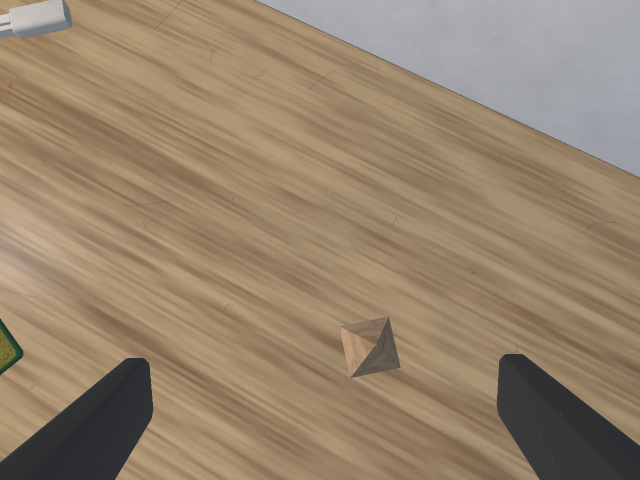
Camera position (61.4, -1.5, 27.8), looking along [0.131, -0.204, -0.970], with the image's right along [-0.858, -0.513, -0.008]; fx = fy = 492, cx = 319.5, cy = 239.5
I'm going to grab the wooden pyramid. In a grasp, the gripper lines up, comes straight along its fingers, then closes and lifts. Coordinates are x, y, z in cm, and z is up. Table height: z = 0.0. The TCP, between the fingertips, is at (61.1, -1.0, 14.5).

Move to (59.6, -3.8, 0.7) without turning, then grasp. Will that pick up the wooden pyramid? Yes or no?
Yes

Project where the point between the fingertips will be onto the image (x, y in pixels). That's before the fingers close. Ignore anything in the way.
(376, 342)

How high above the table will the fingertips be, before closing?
0.7 cm
